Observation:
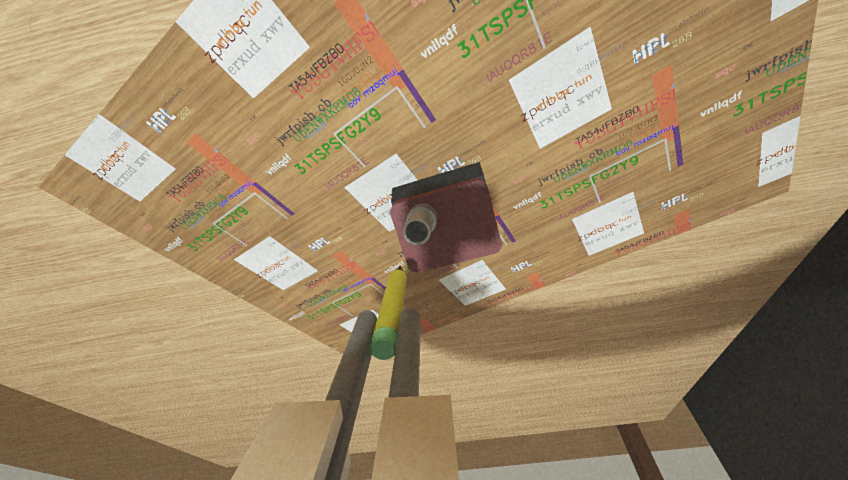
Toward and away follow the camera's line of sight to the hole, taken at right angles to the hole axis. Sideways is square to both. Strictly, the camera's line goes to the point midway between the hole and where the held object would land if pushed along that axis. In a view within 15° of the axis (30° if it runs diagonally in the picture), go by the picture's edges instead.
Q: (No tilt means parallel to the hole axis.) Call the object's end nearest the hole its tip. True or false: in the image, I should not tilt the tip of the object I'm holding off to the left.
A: True
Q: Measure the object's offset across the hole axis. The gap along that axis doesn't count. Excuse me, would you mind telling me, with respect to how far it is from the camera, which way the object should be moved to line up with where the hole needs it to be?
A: Nearer the camera
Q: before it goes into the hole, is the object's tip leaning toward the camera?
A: no
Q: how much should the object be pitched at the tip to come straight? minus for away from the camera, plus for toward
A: +2.7°
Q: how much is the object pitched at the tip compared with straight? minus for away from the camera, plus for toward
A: -2.7°
